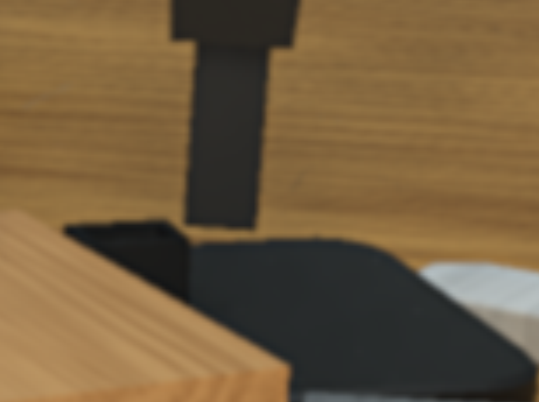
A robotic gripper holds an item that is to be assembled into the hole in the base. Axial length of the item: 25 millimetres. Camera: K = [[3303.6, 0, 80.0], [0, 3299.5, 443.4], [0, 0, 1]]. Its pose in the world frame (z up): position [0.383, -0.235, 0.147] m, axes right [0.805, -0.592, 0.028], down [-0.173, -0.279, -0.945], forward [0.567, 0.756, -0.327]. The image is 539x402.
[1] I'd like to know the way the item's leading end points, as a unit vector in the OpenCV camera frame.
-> [-0.05, 0.92, 0.40]
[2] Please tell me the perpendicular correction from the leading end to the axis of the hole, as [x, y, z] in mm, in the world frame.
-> [-8.9, 2.8, 0.0]
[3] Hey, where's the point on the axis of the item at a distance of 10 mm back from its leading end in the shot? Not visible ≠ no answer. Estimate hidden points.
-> (227, 121)
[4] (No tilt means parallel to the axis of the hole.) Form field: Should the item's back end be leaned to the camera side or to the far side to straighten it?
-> The back end should be leaned 4° to the far side.
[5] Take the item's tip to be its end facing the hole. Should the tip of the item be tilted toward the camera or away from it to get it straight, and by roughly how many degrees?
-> Toward the camera, 4°
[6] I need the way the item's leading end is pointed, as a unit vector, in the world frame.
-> [0.03, 0.08, -1.00]
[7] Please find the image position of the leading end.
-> (220, 222)
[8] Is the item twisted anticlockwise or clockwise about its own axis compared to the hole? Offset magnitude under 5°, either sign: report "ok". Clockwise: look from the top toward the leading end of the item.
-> Clockwise
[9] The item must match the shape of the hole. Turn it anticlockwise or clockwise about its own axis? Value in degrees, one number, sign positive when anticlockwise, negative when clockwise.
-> 20
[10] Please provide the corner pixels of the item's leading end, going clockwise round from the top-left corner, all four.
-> (183, 211), (257, 217), (256, 233), (182, 227)
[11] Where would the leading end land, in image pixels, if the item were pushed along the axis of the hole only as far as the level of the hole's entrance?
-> (220, 225)
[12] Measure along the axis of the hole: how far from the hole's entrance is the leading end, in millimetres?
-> 0.3 mm
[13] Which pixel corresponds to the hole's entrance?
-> (127, 231)
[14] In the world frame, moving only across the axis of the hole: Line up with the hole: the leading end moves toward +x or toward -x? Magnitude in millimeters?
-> 8.9 mm -x
